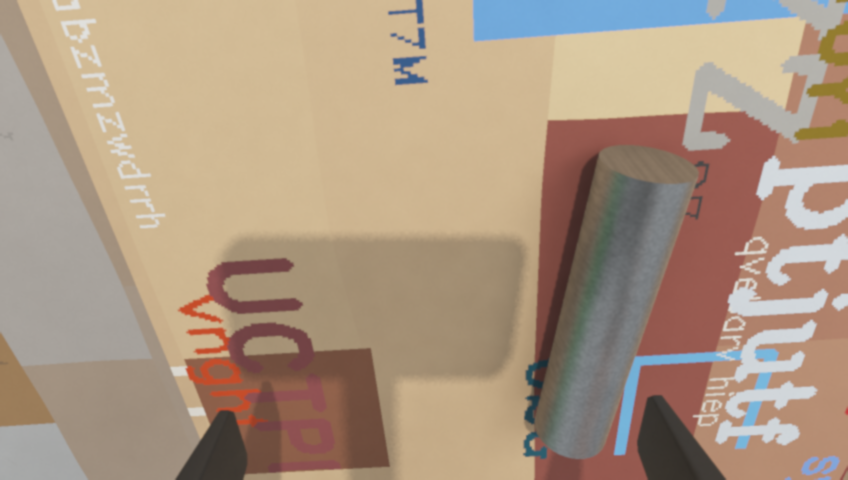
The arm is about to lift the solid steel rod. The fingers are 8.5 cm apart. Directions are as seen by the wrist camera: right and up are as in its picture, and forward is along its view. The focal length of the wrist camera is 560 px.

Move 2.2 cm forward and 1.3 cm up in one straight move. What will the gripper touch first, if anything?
The solid steel rod
